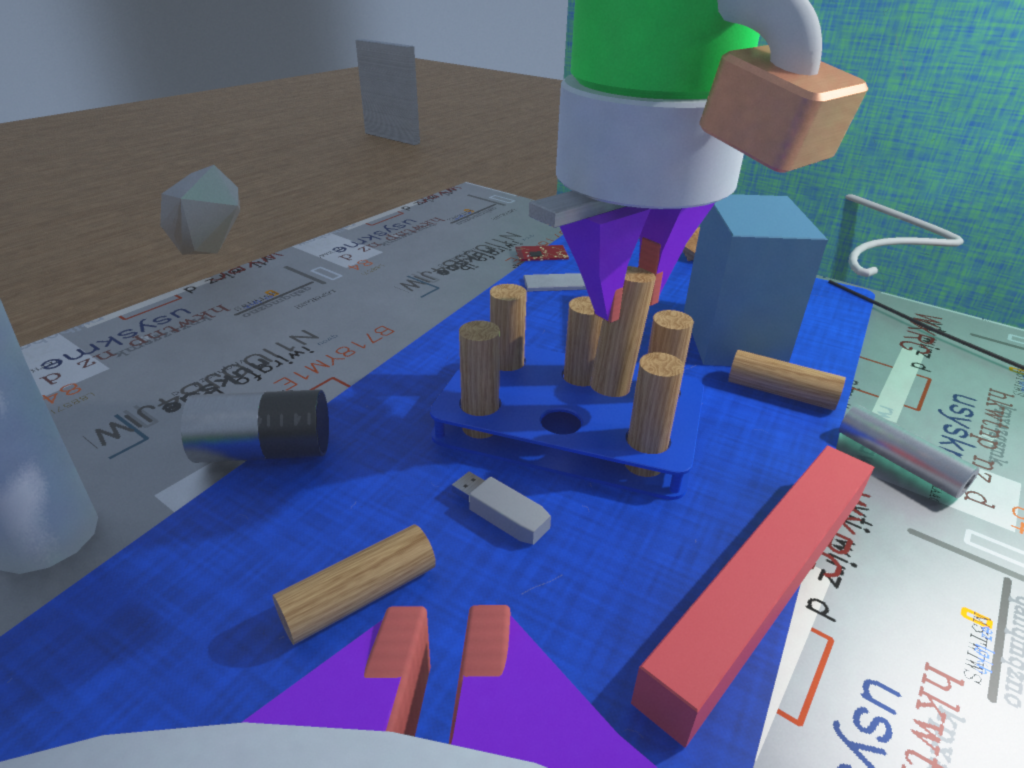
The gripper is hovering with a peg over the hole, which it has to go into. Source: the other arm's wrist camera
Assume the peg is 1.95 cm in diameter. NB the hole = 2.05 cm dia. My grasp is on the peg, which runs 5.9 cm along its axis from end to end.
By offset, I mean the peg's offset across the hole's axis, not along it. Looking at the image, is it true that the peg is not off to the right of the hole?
No
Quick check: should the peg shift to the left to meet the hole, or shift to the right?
It should shift to the left.
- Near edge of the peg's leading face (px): [609, 396]
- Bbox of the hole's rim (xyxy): [541, 408, 581, 433]
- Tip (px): [609, 386]
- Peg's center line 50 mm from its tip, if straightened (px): [621, 294]
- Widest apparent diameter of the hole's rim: 41 px
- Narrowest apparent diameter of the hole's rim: 25 px
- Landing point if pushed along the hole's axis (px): [606, 414]
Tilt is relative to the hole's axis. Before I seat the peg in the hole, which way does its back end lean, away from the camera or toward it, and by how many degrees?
Away from the camera, by 4.6 degrees.
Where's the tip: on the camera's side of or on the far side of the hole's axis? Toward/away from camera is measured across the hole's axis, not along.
Far side
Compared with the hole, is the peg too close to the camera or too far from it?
Too far
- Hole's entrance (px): [561, 420]
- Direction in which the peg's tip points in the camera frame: [-0.11, 0.85, 0.51]
